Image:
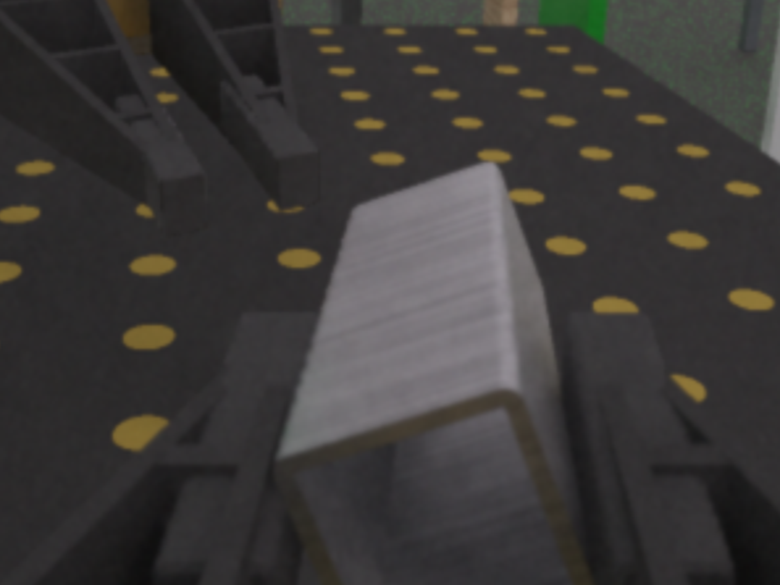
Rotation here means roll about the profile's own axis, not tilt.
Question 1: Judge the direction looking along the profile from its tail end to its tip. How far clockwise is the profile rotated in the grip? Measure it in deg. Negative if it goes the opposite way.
-20

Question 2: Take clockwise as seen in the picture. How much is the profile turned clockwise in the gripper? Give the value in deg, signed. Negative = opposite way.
-20
